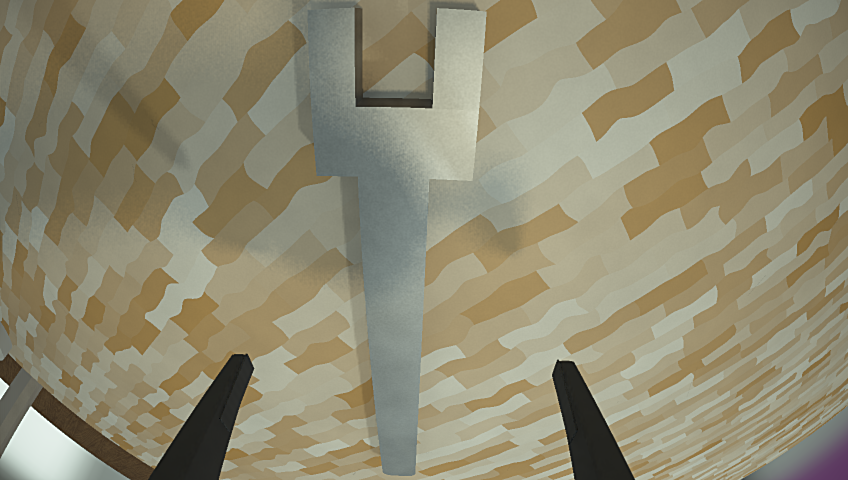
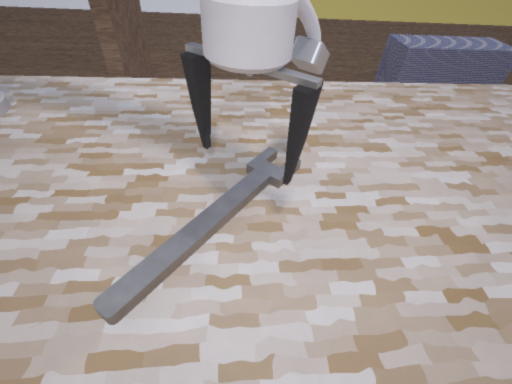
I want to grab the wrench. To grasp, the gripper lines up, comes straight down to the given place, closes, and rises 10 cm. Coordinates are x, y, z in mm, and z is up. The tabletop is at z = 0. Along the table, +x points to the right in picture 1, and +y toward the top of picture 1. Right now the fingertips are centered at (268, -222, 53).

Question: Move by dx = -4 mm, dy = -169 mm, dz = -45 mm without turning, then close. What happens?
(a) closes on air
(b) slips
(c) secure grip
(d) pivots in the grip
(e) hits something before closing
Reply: d

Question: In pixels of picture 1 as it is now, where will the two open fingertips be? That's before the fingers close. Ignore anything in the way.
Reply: (342, 462) and (476, 466)

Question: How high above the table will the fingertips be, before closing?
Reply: 8 mm
